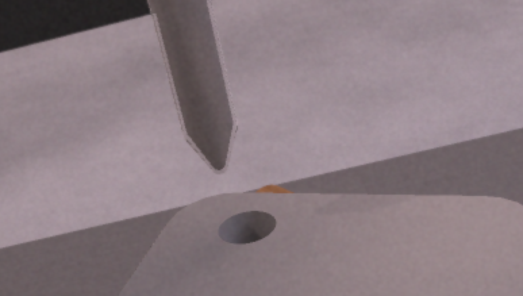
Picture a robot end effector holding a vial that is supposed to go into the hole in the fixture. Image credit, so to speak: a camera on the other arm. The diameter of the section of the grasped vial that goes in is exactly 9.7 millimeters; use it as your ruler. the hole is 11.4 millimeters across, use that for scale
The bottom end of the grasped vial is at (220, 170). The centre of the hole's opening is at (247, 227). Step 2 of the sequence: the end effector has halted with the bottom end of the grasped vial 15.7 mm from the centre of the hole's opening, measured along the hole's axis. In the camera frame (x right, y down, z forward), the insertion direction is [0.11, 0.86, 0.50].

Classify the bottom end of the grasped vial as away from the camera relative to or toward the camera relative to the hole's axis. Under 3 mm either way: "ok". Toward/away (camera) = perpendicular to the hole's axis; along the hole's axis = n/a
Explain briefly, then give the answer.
Lower end at (220, 170), hole at (247, 227)
Gap along the axis ≈ 15.7 mm
Pushed straight in, it lands at (235, 241)
Its miss has a component of 12.1 px toward the camera
Scale that way ≈ 2.82 px/mm
Offset = 12.1 / 2.82 = 4.3 mm
So: toward
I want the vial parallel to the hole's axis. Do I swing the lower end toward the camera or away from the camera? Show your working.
If it were straight, the vial would be seen about 62° from end-on
It's seen about 55° from end-on
Its top leans 62 - 55 = 7° toward the camera, so its lower end points away from the camera
So: toward
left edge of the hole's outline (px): (218, 233)
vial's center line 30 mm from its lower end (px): (184, 19)
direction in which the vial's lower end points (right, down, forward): [0.10, 0.80, 0.59]
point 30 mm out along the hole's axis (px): (217, 86)
